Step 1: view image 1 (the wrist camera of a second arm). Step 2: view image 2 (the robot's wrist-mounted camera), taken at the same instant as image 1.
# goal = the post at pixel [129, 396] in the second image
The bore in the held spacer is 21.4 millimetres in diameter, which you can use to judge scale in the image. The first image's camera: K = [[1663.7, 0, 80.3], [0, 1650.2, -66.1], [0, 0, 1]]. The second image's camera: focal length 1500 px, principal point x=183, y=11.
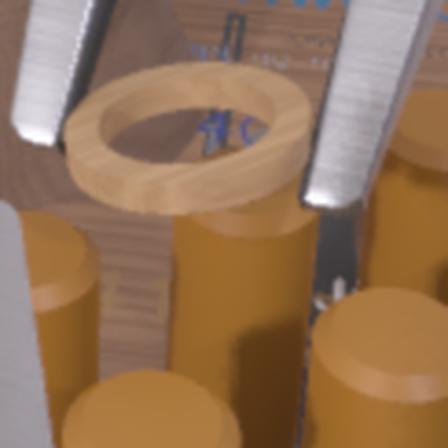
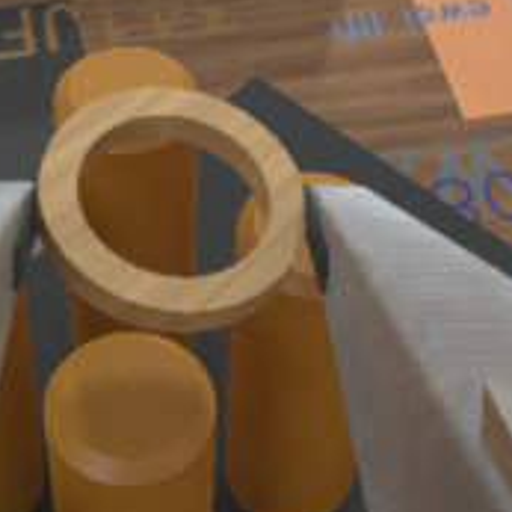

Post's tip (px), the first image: x=248, y=179
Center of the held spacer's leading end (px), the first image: x=190, y=150
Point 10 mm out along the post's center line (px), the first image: x=253, y=116
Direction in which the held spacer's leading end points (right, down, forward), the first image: [0.13, 0.92, 0.37]
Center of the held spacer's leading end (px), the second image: x=167, y=215
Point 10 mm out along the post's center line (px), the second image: x=127, y=345
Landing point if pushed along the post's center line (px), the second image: x=167, y=285
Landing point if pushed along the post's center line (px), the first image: x=185, y=238
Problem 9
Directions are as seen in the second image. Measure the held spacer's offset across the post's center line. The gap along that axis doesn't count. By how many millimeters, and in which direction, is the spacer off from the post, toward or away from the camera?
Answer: 14.4 mm away from the camera
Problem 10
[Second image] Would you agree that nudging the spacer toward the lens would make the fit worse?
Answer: No
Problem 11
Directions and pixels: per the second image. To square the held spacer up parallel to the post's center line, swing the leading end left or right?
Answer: Right
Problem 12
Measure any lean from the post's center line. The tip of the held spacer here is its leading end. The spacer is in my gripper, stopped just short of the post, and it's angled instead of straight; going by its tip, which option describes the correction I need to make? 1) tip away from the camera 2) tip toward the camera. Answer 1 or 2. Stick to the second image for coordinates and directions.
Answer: 2
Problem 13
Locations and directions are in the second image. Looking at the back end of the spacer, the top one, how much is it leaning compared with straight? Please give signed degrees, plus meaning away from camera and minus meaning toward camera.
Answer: -3°
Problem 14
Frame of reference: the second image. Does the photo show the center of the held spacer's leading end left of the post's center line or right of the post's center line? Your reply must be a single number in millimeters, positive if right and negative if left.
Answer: 4.5
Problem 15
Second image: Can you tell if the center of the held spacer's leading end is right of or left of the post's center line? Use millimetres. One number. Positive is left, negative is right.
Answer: -4.5
